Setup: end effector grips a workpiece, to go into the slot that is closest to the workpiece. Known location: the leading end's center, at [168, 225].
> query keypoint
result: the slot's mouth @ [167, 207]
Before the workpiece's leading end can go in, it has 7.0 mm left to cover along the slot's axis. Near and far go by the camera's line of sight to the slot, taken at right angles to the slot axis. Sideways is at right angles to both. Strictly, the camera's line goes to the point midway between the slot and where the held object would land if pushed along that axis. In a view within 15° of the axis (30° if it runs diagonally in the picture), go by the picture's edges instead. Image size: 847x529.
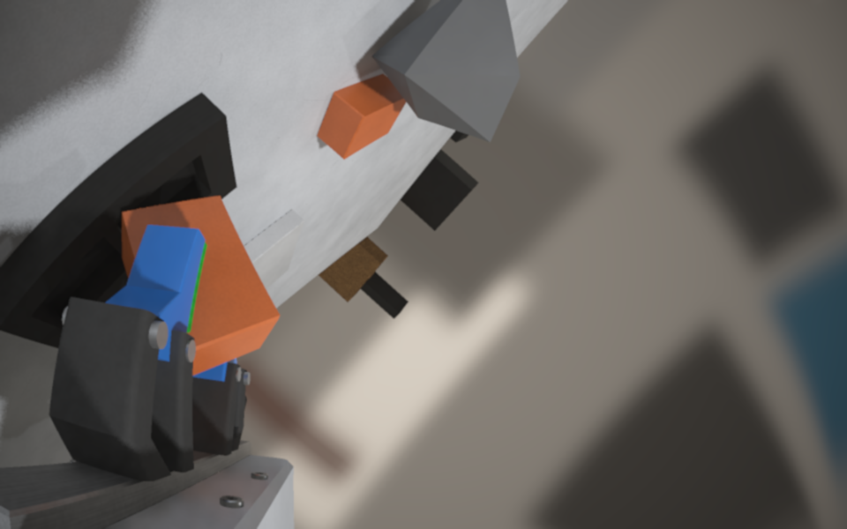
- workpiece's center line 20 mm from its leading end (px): [189, 281]
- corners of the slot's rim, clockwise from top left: [115, 225], [200, 154], [211, 193], [141, 255]
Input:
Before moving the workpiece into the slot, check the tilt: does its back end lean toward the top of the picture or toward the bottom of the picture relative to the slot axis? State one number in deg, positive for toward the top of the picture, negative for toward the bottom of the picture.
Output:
-17
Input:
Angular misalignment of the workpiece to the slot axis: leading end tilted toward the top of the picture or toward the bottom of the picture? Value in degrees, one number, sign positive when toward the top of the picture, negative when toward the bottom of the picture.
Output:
+17
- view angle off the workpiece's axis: 55 degrees
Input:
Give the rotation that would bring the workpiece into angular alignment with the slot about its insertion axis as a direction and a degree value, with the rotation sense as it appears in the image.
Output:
anticlockwise 26 deg
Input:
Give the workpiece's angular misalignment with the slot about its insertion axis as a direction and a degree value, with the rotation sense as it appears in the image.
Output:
clockwise 26 deg
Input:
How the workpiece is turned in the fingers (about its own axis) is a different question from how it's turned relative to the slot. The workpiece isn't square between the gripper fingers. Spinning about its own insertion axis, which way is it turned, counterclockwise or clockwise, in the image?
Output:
clockwise
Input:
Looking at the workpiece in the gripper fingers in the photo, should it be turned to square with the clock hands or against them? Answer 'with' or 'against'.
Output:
against
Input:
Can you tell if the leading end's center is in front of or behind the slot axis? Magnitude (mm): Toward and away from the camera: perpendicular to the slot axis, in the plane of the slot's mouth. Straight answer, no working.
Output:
3.4 mm in front
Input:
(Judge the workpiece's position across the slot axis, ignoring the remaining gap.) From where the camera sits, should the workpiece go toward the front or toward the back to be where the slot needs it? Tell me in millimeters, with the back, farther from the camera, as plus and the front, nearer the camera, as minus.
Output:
+3.4 mm
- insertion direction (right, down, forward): [-0.74, -0.67, -0.02]
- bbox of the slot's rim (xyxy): [115, 154, 211, 255]
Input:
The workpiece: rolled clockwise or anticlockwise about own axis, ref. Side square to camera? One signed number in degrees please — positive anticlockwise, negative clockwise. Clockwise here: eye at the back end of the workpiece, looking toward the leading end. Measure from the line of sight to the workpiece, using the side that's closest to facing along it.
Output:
-18
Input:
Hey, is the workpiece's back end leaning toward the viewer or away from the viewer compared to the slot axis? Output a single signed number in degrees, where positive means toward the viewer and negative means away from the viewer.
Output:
+7
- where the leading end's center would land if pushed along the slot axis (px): [156, 210]
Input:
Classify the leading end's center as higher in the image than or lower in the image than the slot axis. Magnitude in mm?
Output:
3.3 mm lower
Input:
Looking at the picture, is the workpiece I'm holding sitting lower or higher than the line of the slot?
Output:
lower
